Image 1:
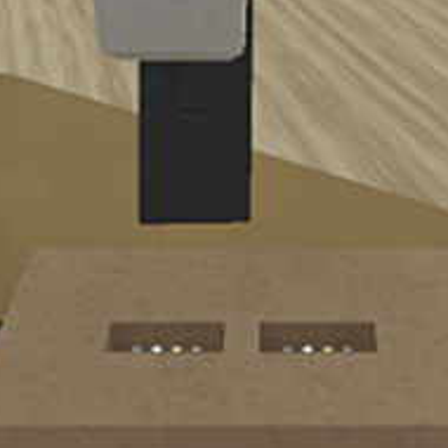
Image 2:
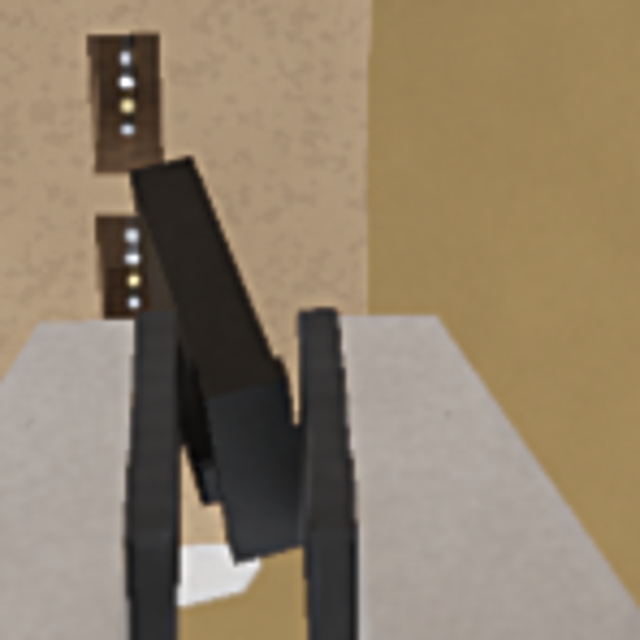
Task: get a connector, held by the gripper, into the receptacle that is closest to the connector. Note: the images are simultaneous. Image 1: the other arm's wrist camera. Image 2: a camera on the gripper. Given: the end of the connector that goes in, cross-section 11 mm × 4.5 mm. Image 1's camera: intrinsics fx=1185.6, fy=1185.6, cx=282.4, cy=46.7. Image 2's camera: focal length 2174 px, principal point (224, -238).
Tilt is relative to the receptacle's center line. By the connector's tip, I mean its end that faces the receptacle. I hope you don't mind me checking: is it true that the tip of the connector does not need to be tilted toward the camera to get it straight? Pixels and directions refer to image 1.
Yes
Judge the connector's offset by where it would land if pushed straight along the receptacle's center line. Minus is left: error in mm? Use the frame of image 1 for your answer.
3.2 mm
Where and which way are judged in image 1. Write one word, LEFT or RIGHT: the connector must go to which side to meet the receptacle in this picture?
LEFT
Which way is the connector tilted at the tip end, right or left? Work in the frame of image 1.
Left
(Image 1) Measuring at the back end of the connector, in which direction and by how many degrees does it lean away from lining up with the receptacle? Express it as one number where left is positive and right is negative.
-2°
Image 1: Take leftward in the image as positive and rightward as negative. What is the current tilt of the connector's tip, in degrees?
2°
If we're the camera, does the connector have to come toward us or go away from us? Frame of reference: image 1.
toward us
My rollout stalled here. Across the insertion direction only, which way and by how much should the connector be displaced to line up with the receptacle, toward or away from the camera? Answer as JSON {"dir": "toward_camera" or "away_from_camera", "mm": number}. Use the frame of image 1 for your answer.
{"dir": "toward_camera", "mm": 3.1}
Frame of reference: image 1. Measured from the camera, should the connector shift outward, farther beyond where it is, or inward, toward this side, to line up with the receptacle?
Inward
